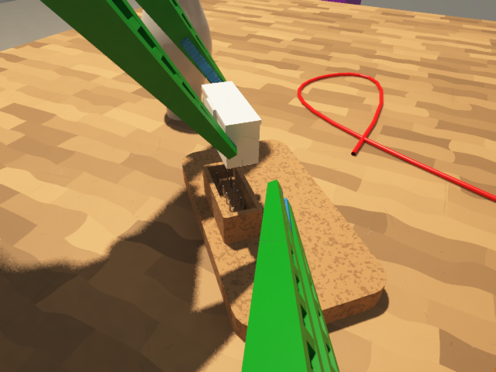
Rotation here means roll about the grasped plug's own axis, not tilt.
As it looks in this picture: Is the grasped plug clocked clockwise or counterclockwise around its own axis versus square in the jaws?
Counterclockwise
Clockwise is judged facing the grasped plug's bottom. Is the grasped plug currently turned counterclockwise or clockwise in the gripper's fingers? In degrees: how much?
Clockwise, 17 degrees
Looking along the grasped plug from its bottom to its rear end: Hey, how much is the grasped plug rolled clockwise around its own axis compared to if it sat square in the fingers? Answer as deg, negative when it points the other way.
17
